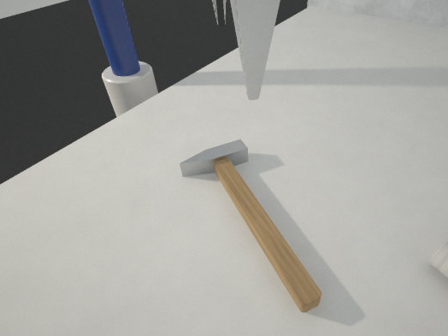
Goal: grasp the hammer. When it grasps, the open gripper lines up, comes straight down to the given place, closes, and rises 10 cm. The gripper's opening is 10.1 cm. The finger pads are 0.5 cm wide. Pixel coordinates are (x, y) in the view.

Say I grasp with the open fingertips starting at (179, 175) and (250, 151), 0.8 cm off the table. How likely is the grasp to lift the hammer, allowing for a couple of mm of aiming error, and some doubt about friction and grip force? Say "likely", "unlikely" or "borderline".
likely
